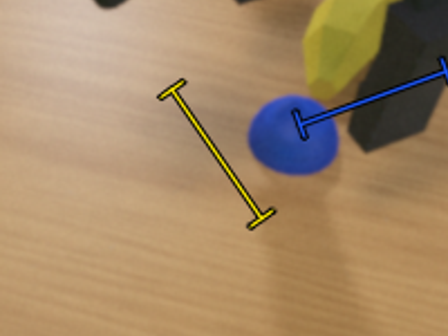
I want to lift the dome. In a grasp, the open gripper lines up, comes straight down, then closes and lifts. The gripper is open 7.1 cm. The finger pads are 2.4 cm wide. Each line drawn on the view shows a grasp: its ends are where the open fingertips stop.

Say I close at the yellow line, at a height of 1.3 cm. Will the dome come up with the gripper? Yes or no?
No
